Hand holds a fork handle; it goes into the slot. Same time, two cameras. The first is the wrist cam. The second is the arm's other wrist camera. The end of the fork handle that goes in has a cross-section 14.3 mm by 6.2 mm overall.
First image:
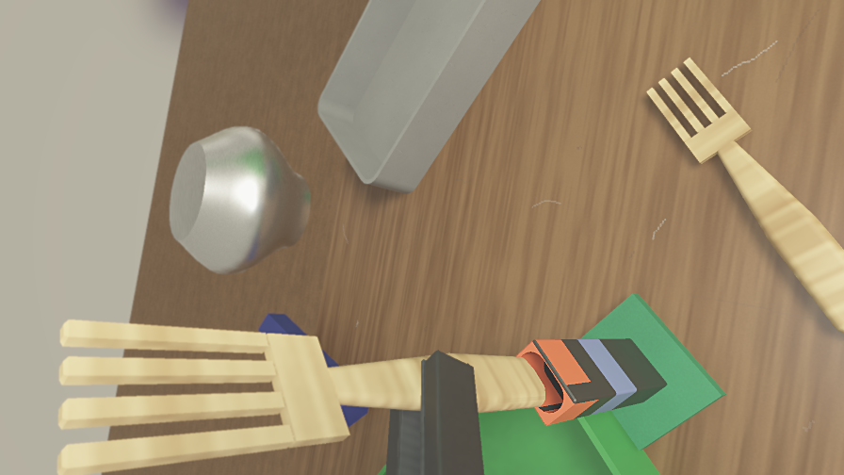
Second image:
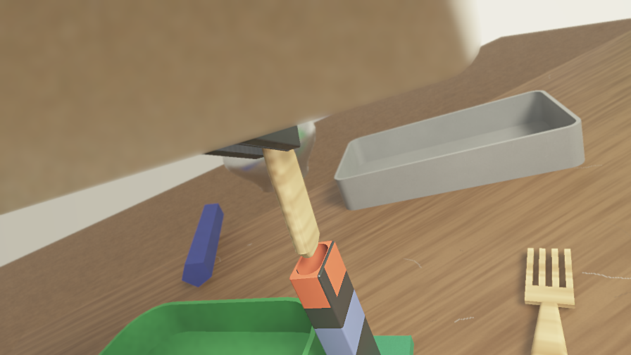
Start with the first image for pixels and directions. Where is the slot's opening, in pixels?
[539, 381]
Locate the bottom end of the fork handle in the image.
[534, 381]
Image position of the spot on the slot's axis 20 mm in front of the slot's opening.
[496, 386]
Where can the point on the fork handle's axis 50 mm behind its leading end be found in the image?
[413, 383]
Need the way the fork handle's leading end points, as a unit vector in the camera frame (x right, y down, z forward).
[0.65, 0.20, 0.73]
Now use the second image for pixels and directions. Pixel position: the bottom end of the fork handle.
[310, 250]
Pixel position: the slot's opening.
[312, 258]
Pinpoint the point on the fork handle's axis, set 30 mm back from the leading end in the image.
[287, 178]
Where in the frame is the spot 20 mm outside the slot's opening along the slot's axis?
[292, 213]
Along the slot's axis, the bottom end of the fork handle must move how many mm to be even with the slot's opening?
3.5 mm
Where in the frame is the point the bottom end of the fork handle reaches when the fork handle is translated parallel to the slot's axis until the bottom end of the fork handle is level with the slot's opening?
[314, 258]
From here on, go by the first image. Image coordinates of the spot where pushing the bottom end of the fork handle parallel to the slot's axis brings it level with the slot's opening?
[541, 380]
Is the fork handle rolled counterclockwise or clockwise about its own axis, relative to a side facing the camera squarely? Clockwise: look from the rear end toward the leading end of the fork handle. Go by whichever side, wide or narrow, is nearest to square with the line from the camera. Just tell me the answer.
Counterclockwise
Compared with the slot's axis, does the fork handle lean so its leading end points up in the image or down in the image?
Down
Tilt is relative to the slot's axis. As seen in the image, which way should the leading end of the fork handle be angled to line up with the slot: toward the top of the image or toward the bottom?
top
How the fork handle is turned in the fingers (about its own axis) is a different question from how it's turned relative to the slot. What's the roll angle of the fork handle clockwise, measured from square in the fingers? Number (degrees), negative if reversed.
-1
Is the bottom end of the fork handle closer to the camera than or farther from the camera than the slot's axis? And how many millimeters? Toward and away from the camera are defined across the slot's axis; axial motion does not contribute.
Closer, 0.6 mm
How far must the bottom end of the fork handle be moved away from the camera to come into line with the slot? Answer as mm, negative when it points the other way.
0.6
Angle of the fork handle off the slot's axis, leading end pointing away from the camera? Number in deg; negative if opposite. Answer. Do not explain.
5
